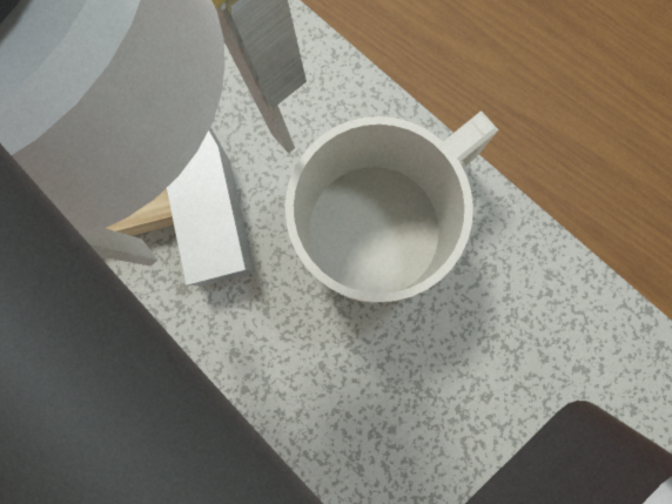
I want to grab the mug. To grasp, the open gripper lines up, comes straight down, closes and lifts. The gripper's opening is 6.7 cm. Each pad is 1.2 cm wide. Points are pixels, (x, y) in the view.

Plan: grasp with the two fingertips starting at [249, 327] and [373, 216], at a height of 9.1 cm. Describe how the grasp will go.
The fingers miss it, and close on air.
